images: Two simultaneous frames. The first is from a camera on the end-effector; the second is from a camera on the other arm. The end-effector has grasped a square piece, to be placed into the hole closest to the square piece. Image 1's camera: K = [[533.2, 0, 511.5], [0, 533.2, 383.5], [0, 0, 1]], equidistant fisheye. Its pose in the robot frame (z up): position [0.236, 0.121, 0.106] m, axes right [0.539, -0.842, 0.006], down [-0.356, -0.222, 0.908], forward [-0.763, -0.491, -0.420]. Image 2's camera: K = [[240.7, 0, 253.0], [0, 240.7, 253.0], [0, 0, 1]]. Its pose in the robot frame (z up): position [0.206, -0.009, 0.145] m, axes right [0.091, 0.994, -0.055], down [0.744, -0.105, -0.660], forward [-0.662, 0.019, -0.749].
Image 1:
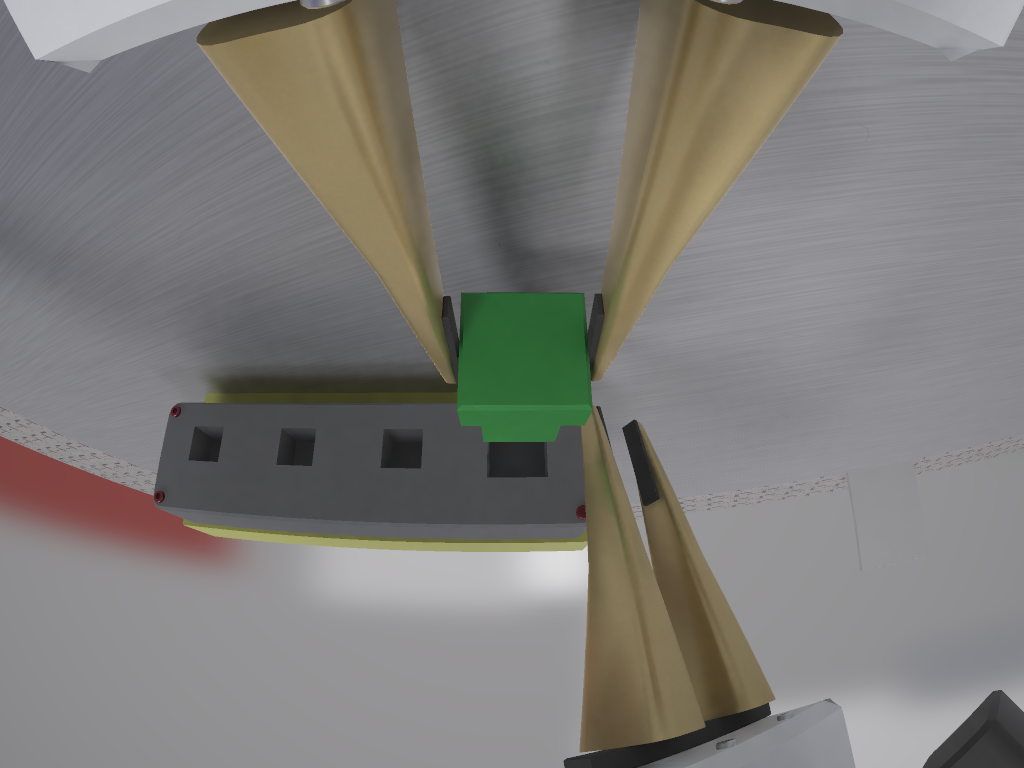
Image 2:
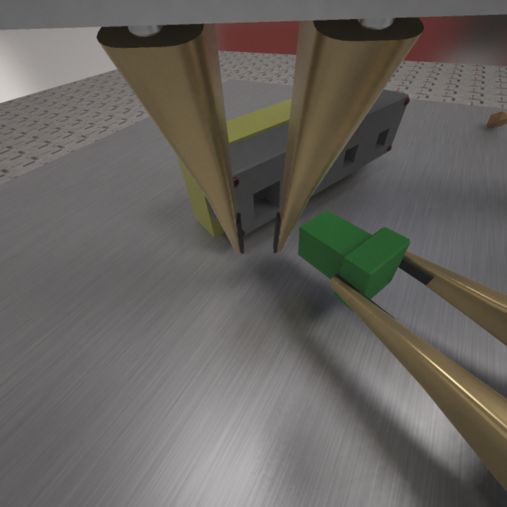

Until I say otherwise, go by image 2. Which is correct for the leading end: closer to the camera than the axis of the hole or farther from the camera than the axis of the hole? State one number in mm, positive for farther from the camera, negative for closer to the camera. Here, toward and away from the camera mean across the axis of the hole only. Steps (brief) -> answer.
Image 2: leading end at (312, 233), hole at (267, 201)
Image 1: leading end at (518, 408), hole at (517, 448)
Let g be the gap along the axis, d the offset away from image 2's camera, and s the offset downward in image 2
s ≈ 0.2 mm
In image 2 it looks 34.0 mm out along the axis: 0.79 g + 0.62 d = 34.0
In image 1 it looks 0.4 mm across the axis (right is positive): -0.67 d + 0.75 s = 0.4
Solving: g = 43.3 mm, d = -0.4 mm
Answer: -0.4
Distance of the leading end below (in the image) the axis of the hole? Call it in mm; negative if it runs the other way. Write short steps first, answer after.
Leading end at (312, 233), hole at (267, 201)
Gap along the axis ≈ 43.6 mm
Pushed straight in, it lands at (266, 201)
Its miss has a component of 0.3 px down in the image
Scale that way ≈ 1.42 px/mm
Offset = 0.3 / 1.42 = 0.2 mm
Answer: 0.2
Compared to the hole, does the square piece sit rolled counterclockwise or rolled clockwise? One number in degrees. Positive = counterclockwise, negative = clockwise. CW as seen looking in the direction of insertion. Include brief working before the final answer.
Across its leading end, its midline runs from (298, 241) to (324, 225)
Matched to the hole, that would run from (298, 241) to (324, 225)
So it's rolled about 0°
Answer: 0
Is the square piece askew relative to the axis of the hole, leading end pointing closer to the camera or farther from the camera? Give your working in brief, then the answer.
Leading end at (312, 233)
30 mm back along its center line: (352, 259)
If it were straight, that would be at (352, 261)
The difference has a component of 1.0 px closer to the camera
At about 0.49 px/mm, that's 1.0 / 0.49 = 2.0 mm
Its tail end leans asin(2.0 / 30) = 4° that way, so its leading end points farther from the camera
Answer: farther
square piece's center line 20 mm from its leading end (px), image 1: (520, 386)
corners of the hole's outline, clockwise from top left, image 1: (487, 420), (546, 420), (547, 476), (487, 477)
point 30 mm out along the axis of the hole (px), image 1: (517, 422)
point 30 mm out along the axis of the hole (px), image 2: (296, 222)
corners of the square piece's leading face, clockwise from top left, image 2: (299, 227), (326, 210), (322, 238), (298, 254)
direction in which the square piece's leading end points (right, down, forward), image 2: [-0.60, -0.53, 0.60]
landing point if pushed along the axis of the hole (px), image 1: (518, 448)
